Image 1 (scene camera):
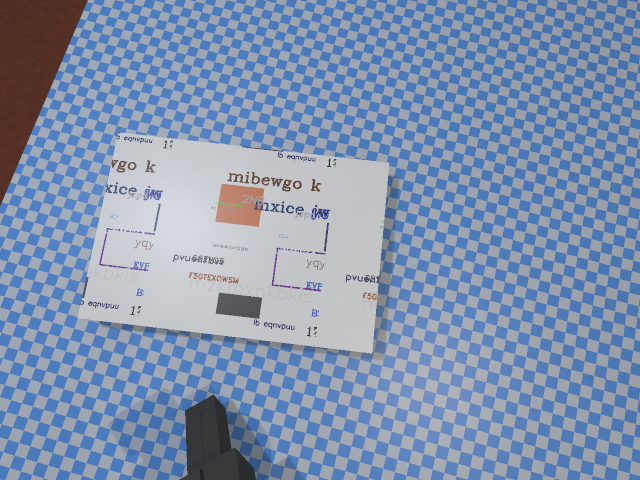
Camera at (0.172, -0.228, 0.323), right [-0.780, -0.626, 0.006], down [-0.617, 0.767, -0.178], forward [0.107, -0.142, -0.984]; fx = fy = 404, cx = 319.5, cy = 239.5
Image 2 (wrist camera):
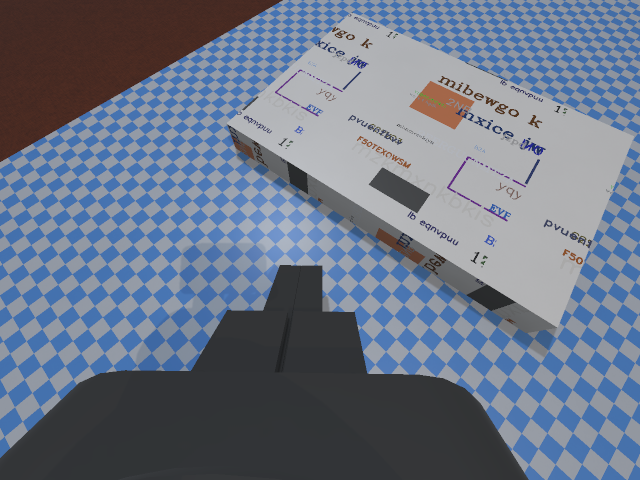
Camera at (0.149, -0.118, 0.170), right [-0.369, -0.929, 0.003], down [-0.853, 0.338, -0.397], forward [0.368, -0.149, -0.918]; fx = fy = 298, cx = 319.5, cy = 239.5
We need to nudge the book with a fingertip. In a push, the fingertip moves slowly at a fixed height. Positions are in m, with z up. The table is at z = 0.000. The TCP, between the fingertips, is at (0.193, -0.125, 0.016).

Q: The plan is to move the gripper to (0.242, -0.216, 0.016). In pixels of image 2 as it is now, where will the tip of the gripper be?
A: (407, 158)

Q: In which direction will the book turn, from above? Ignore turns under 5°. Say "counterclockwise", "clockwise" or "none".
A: none
